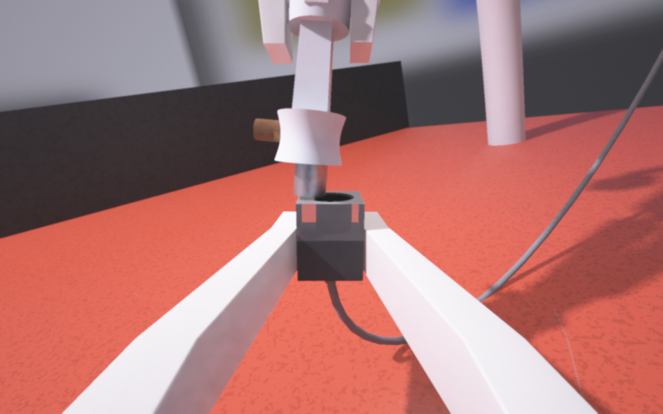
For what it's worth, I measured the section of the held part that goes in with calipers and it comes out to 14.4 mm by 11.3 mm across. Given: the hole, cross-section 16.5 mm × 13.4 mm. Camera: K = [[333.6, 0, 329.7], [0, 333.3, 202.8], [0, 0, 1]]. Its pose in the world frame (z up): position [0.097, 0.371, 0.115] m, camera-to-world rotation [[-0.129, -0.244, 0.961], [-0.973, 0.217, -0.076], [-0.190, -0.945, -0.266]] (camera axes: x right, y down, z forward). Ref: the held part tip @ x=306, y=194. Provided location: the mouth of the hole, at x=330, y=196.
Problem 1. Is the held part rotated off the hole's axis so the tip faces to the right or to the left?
Left
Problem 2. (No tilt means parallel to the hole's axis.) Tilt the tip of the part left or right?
Right
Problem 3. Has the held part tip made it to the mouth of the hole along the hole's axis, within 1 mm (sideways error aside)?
Yes
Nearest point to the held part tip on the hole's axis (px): x=330, y=194
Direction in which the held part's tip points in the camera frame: [-0.08, 0.99, 0.15]
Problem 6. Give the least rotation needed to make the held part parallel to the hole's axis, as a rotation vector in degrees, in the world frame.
[-5, -3, -1]
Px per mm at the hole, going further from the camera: 0.5
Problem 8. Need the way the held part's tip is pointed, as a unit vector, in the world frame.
[-0.09, 0.28, -0.96]
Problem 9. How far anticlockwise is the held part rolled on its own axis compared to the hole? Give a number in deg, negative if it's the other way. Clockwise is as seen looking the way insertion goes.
-2.4
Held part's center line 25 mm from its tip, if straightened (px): x=305, y=126
